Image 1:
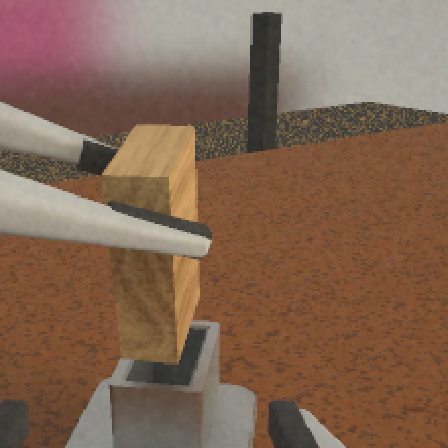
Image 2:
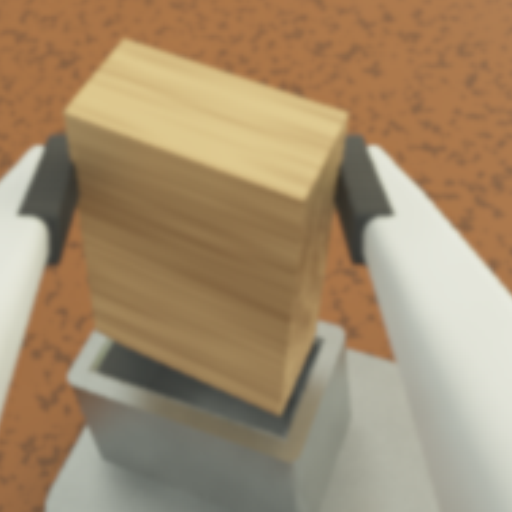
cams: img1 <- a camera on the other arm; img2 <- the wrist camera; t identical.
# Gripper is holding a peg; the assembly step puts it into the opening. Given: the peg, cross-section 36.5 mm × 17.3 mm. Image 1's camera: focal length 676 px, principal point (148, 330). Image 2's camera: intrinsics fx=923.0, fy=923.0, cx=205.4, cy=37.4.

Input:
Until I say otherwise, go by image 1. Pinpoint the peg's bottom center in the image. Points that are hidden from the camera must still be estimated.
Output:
(162, 326)
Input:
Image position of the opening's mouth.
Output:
(168, 350)
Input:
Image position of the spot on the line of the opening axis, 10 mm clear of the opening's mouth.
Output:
(167, 323)
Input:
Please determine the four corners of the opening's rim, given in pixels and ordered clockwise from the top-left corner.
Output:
(151, 323), (206, 326), (189, 384), (124, 378)
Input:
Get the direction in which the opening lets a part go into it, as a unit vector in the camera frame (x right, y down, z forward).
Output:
[0.03, 0.89, 0.45]
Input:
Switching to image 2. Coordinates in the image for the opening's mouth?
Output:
(205, 355)
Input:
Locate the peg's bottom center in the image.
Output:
(205, 333)
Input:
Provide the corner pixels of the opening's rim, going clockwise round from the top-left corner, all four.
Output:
(140, 288), (318, 341), (282, 434), (94, 368)
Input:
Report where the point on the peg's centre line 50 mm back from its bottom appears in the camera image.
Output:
(205, 151)
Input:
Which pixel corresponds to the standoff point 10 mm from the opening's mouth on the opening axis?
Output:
(197, 324)
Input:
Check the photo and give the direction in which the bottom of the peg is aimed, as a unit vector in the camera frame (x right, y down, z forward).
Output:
[0.00, 0.75, 0.66]
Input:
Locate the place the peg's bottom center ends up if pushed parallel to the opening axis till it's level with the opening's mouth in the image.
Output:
(213, 364)
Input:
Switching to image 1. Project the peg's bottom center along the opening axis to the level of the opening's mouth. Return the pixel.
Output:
(163, 353)
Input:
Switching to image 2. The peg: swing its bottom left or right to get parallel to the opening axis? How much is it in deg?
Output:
Right, 7.2°
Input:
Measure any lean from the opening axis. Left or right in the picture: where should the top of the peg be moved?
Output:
Left
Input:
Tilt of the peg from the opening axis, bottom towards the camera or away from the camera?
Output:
Away
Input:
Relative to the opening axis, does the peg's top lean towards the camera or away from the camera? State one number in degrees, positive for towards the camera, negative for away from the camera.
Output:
5.5
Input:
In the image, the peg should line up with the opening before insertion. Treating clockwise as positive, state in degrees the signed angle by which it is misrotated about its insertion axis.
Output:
+1.6°
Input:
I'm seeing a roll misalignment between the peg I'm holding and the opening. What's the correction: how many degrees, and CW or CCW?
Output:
1.6° CCW
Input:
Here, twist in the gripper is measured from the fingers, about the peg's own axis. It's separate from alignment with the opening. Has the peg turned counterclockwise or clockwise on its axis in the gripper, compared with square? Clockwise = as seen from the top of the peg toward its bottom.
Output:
Clockwise
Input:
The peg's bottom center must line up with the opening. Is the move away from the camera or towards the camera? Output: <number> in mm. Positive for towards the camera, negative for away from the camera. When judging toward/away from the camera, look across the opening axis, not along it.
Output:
-2.3
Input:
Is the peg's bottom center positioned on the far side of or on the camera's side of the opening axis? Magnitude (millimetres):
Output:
Camera's side, 2.3 mm
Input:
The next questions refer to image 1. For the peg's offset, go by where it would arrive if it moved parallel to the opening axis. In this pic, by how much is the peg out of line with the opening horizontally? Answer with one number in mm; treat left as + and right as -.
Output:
+1.7 mm
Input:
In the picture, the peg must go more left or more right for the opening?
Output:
More right
